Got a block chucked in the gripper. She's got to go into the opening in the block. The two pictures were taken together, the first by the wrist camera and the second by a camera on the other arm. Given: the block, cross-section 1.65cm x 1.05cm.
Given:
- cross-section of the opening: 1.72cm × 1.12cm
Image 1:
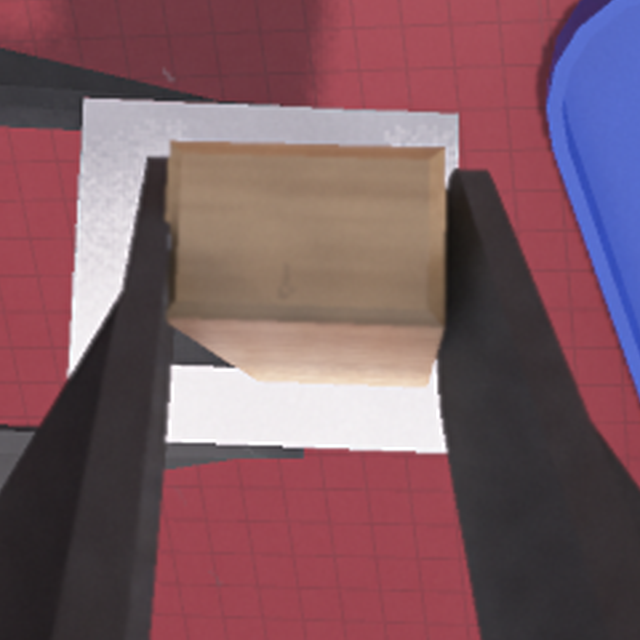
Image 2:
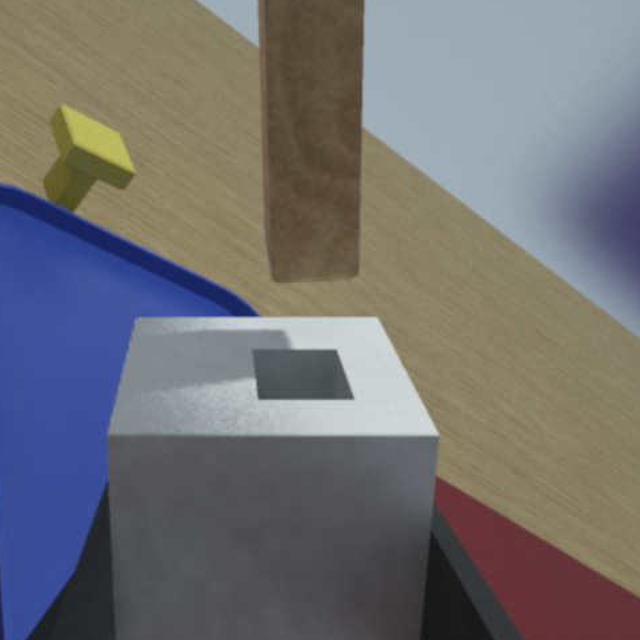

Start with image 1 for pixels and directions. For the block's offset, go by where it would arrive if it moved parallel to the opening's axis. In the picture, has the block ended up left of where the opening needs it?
No
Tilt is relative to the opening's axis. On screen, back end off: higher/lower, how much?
Higher, 3°
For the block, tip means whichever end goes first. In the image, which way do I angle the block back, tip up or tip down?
Tip up
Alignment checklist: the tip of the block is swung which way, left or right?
right
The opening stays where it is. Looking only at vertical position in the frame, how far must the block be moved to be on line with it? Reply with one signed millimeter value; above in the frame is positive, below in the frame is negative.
+2 mm
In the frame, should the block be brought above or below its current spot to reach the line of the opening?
Above
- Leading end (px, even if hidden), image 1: (343, 330)
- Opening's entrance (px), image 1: (243, 313)
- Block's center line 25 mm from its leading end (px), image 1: (335, 309)
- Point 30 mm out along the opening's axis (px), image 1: (254, 305)
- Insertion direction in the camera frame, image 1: [-0.02, 0.22, 0.98]
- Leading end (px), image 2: (308, 259)
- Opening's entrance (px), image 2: (300, 372)
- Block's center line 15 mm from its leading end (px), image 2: (308, 144)
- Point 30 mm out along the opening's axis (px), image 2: (308, 123)
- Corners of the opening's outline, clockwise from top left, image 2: (252, 349), (336, 349), (355, 399), (257, 399)
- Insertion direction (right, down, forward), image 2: [0.00, 0.93, 0.36]
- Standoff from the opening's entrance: 12 mm
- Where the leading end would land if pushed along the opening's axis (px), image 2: (305, 346)
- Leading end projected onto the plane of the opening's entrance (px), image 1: (334, 332)
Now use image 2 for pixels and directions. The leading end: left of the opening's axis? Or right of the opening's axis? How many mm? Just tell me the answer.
Right, 1 mm
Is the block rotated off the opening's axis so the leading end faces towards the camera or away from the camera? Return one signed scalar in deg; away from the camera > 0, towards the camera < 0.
7
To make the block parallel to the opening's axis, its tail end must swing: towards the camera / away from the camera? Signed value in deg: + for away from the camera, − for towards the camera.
7
